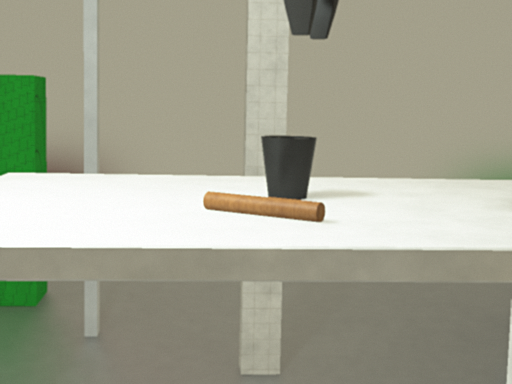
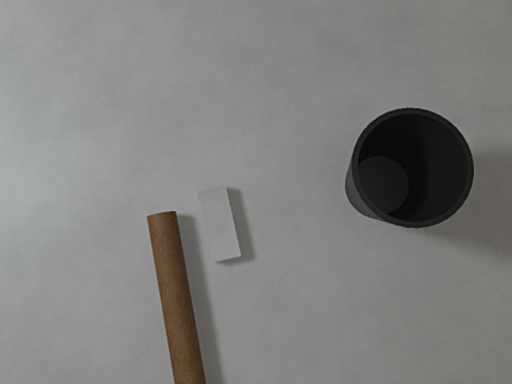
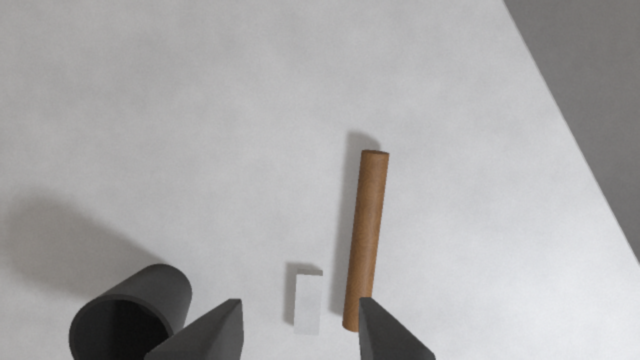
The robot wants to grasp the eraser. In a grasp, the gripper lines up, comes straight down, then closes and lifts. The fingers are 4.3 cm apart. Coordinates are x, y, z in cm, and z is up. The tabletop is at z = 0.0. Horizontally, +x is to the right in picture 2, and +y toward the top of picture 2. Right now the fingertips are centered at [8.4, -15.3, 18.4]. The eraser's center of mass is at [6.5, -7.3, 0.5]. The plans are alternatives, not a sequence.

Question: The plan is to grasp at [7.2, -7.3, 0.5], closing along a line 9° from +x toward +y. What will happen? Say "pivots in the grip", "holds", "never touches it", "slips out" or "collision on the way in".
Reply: holds

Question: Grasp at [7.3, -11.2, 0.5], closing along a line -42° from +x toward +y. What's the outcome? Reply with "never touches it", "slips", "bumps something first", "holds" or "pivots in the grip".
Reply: bumps something first

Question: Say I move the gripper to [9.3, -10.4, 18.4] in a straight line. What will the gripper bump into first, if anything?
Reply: Nothing

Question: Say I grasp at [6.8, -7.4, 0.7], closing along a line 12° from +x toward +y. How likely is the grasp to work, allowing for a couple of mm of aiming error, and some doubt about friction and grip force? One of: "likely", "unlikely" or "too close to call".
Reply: likely

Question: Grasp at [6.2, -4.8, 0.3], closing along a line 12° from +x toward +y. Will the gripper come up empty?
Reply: No
